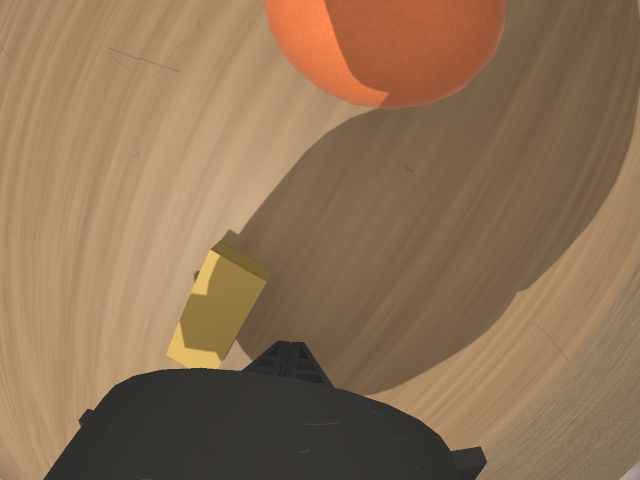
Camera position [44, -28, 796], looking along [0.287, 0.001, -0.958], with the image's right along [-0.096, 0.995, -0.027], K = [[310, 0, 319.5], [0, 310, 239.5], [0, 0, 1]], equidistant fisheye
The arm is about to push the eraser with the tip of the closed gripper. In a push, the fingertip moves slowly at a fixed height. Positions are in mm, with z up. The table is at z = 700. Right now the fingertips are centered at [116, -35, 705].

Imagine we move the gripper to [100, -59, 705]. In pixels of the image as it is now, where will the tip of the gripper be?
[226, 311]

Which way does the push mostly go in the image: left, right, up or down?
left

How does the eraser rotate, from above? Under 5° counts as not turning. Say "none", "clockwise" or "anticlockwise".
anticlockwise
